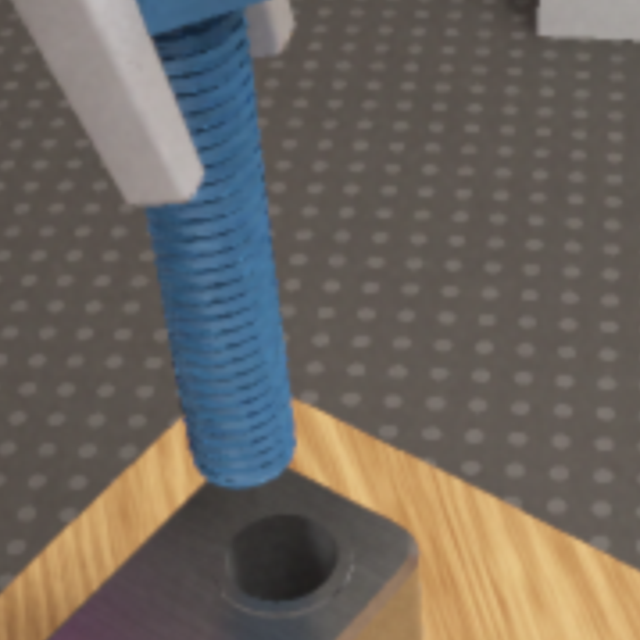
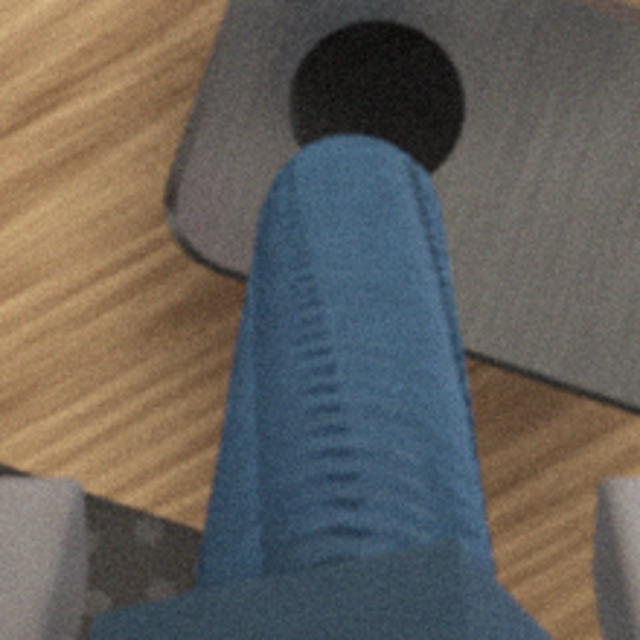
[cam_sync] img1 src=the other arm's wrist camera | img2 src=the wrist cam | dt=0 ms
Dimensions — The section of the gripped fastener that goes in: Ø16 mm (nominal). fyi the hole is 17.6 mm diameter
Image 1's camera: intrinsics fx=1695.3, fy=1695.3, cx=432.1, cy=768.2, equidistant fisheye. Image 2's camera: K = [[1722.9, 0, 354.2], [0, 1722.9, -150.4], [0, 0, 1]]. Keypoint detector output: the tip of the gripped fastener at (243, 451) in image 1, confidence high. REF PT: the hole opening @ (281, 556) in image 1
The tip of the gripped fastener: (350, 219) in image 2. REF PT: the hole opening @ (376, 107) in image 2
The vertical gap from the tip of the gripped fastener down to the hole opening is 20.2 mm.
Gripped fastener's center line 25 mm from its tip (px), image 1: (224, 327)
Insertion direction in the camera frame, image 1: [0.02, 0.53, 0.85]
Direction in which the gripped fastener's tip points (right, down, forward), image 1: [0.02, 0.53, 0.85]
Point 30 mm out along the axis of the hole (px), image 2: (381, 199)
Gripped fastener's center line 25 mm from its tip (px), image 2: (349, 327)
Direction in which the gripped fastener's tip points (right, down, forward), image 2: [0.00, -0.10, 0.99]
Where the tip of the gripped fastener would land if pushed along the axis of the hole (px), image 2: (350, 155)
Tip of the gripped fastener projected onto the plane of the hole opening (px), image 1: (257, 538)
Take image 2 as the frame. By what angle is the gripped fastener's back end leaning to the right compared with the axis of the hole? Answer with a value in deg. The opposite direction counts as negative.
0.0
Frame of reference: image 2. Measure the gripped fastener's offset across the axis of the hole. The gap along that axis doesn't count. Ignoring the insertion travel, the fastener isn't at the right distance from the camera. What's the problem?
It's too far from the camera.
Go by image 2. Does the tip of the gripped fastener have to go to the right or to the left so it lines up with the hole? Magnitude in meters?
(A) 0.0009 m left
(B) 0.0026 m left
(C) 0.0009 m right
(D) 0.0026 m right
D
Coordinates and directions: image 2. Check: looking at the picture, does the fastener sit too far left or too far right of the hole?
Too far left
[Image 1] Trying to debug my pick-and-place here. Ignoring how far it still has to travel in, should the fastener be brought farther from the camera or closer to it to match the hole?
Closer
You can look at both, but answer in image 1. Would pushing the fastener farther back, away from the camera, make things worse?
Yes
